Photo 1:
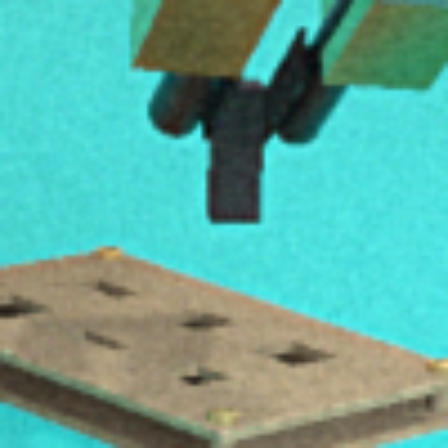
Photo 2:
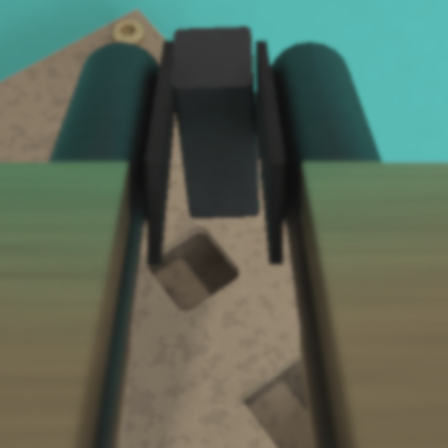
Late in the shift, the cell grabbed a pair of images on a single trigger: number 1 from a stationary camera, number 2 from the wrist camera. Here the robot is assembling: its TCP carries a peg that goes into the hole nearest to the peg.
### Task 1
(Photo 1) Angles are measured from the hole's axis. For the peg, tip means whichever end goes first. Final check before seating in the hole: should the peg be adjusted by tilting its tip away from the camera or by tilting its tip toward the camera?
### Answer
It should be adjusted by tilting its tip 2° away from the camera.
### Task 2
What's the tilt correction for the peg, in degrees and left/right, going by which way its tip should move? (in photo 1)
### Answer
2° left
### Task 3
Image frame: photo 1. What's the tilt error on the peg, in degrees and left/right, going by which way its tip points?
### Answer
2° right
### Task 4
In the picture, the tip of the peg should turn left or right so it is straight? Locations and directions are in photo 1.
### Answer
left
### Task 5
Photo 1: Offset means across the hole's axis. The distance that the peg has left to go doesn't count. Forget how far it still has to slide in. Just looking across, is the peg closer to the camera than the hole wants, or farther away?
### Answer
farther away
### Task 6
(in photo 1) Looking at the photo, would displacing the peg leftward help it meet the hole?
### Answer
Yes
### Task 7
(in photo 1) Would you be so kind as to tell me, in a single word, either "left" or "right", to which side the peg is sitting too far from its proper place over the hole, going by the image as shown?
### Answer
right
